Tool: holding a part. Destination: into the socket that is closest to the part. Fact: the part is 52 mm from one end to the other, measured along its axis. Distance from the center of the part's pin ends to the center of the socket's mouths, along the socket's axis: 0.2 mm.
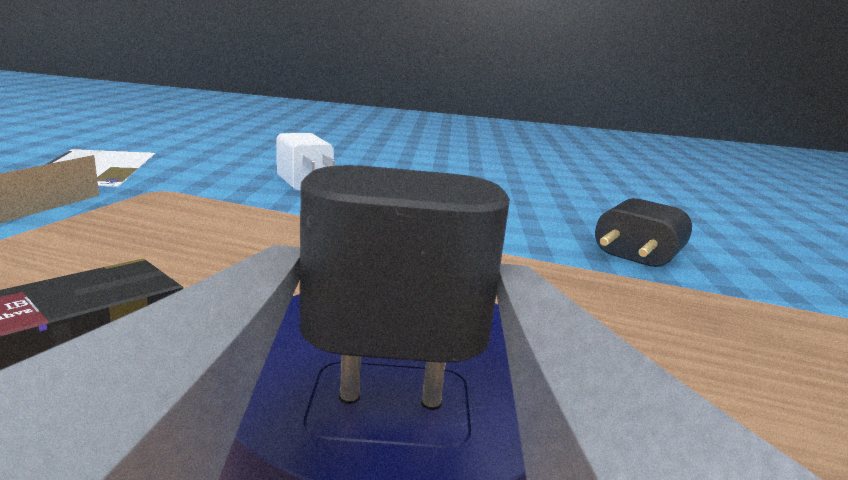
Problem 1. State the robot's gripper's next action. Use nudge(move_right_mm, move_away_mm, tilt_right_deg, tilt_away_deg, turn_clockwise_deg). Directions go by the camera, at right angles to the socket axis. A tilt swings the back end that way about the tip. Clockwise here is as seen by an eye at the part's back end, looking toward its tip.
nudge(0.0, 0.0, 0, 0, 0)
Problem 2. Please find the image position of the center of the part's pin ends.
(390, 399)
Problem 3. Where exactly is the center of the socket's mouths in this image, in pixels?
(390, 400)
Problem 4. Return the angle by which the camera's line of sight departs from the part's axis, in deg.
54
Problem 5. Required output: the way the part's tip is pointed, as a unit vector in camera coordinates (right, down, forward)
[-0.09, 0.93, 0.36]
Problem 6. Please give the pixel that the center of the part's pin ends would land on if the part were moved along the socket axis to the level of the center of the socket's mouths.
(390, 400)
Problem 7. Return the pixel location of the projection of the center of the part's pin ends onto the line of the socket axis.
(390, 399)
